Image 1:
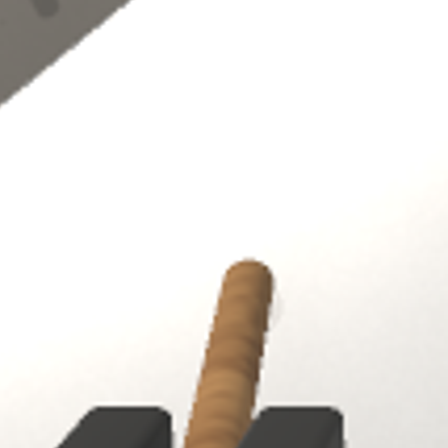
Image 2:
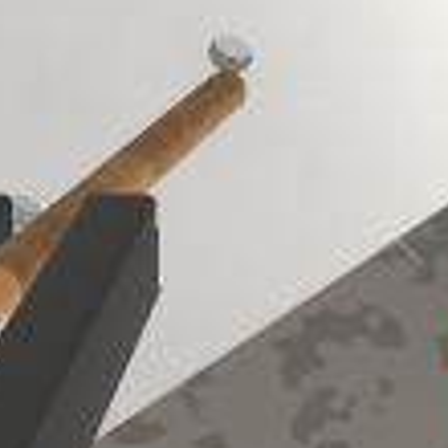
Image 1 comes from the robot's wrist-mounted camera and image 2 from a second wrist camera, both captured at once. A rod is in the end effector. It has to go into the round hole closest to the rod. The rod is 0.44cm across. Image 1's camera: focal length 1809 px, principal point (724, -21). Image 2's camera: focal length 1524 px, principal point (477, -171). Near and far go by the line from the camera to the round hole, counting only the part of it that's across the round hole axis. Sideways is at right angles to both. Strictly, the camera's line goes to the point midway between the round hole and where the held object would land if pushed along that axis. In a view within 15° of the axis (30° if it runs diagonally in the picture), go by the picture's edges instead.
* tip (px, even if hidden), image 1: (248, 281)
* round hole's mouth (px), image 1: (256, 307)
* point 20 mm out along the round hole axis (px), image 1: (212, 331)
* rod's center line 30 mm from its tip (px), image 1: (220, 424)
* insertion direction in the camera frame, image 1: [-0.09, 0.09, 0.99]
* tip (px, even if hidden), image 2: (228, 89)
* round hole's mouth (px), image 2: (230, 54)
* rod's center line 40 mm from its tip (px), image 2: (55, 237)
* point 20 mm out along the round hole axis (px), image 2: (180, 167)
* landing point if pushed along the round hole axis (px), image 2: (234, 75)
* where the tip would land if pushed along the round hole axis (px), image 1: (254, 279)
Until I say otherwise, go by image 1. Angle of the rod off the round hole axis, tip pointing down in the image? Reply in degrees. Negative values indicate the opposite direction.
-16
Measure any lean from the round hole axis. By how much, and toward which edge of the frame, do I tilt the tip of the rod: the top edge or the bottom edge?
16° toward the bottom edge
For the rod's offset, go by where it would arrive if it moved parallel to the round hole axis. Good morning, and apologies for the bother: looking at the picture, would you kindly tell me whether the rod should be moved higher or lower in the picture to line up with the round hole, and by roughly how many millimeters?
Lower, by 3 mm
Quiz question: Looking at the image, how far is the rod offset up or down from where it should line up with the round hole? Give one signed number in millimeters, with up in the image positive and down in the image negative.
+3 mm
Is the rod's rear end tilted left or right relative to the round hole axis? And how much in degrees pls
right, 6°
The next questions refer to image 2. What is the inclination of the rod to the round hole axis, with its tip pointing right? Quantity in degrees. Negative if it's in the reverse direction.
12
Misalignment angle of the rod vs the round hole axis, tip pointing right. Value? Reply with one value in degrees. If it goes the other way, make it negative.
12
